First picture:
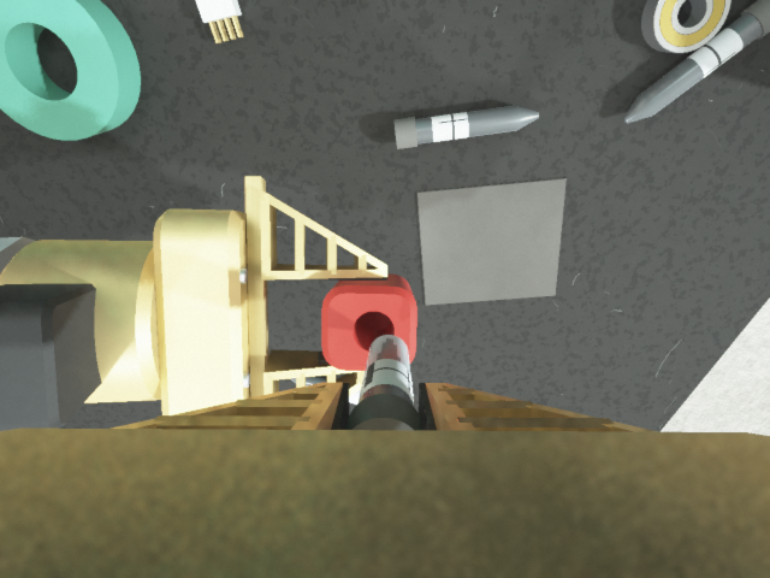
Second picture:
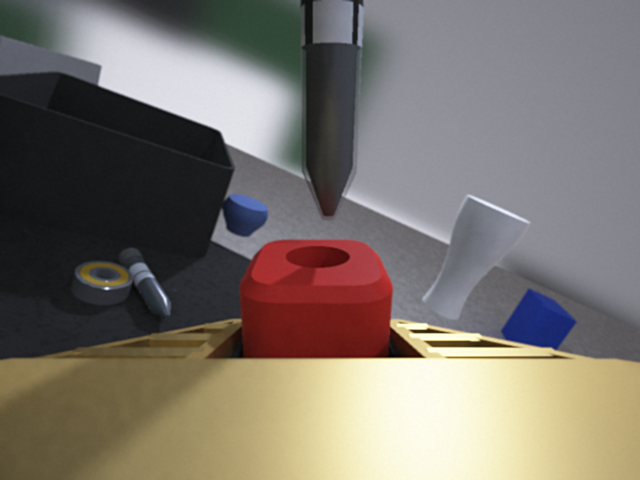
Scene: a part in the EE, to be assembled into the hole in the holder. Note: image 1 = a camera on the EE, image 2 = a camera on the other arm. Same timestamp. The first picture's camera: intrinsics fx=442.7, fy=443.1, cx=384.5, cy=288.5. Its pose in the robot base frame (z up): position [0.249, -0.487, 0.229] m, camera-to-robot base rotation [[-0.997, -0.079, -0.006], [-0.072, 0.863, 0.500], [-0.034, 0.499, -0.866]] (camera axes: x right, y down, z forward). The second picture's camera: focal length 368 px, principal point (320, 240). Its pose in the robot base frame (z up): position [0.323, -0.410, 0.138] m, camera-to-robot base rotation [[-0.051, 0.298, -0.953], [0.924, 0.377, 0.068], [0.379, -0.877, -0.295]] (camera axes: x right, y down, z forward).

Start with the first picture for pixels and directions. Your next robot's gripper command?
Move the part 0.5 cm to the left and 0.2 cm toward the top of the picture. Then guide it straight in.
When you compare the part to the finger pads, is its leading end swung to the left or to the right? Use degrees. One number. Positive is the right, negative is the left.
+1
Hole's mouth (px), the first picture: (373, 331)
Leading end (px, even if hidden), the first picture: (389, 344)
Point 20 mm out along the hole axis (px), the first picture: (371, 348)
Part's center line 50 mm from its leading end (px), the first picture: (385, 413)
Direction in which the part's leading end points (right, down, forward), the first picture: [0.02, -0.14, 0.99]
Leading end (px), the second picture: (328, 218)
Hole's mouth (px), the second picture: (317, 256)
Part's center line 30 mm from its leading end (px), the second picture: (331, 65)
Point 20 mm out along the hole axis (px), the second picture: (318, 157)
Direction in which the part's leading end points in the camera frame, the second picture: [-0.01, 0.95, 0.32]
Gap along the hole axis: 0.7 cm
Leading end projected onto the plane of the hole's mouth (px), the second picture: (328, 248)
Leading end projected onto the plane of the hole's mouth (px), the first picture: (389, 338)
